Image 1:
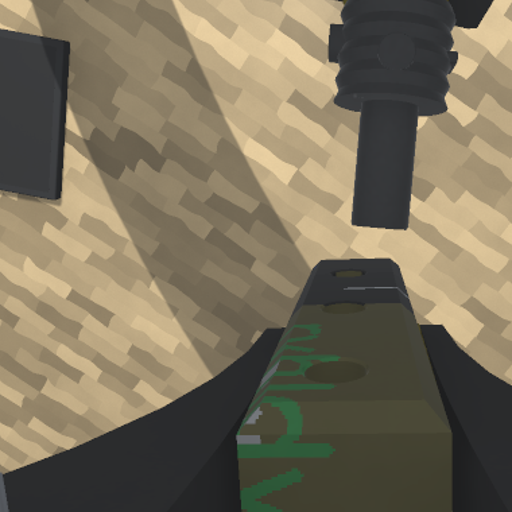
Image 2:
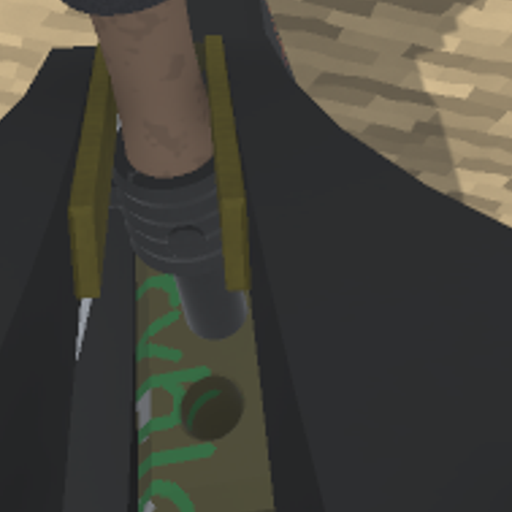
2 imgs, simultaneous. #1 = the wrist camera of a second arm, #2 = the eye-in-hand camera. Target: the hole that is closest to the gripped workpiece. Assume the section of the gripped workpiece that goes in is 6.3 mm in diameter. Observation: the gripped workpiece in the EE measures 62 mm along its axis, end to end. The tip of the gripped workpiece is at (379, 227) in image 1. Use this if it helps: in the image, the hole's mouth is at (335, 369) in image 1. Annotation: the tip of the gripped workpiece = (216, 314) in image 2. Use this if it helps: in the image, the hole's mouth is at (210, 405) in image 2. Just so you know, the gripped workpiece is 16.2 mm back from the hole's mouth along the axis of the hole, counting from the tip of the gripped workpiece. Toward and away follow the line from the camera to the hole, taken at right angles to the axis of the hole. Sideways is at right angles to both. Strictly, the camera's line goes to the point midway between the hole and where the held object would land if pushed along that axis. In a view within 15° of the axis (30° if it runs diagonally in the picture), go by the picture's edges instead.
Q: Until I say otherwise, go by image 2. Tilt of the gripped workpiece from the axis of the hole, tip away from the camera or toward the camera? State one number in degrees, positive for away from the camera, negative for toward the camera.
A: -3

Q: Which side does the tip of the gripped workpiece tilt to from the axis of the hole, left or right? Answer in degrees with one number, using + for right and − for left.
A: -8

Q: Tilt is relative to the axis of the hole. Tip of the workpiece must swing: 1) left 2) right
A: 2

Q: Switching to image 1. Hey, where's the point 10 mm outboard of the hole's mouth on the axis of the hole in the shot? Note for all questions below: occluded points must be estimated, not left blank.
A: (332, 284)

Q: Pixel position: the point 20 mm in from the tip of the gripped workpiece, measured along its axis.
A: (395, 44)

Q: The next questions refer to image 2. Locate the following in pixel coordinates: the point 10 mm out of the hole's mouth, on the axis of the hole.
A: (183, 358)

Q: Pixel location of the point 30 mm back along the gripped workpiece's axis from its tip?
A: (158, 89)

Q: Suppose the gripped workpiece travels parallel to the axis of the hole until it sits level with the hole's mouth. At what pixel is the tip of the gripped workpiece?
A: (258, 395)

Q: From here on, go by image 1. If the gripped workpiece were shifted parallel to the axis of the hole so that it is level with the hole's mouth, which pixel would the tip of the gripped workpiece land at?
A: (382, 367)
